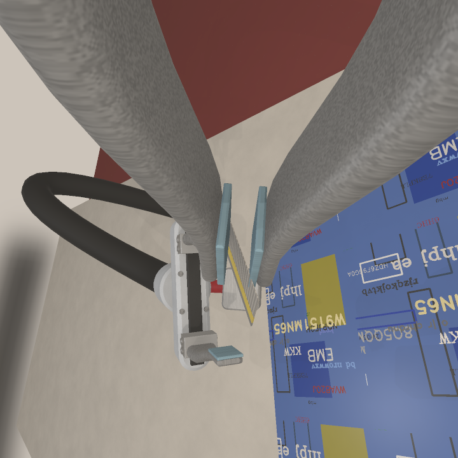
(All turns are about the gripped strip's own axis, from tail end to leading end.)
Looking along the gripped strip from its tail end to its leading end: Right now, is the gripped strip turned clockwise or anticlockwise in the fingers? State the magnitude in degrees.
23° anticlockwise
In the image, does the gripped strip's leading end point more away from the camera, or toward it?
Away
